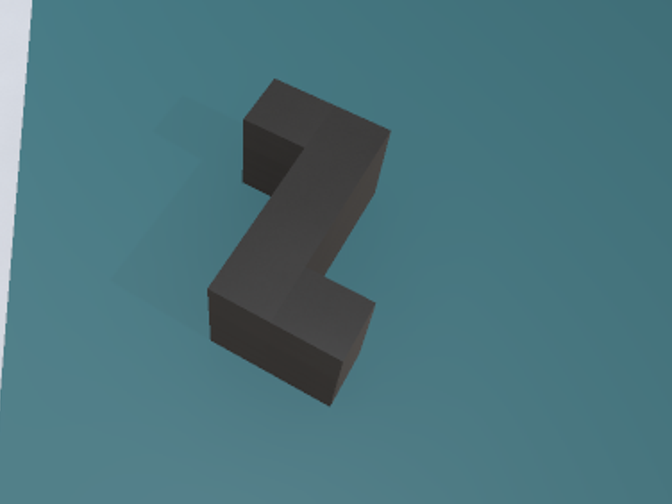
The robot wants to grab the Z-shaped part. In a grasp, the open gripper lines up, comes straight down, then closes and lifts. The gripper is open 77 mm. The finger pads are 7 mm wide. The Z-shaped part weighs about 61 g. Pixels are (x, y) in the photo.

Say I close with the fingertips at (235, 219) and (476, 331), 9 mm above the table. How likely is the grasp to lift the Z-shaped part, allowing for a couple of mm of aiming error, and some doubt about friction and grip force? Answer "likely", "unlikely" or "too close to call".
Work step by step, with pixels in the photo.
Way in: clear.
The fingers overlap it by 23 mm from their tips.
Width at the pads: 18 mm
Once gripped, the pads press on it head-on.
Weight: about 61 g
Center of mass: (301, 235), 1 mm horizontally from the middle of where it's gripped
The pads can hold that.
Answer: likely
